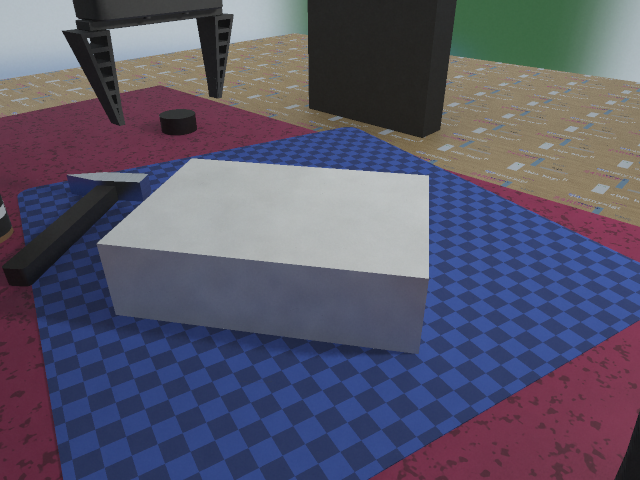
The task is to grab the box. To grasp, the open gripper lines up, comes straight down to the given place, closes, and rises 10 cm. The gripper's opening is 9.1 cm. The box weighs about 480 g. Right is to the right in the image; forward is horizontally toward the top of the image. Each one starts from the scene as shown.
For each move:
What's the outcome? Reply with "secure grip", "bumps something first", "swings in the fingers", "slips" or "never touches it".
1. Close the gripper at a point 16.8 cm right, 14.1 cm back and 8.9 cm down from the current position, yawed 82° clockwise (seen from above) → bumps something first
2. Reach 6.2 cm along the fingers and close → slips
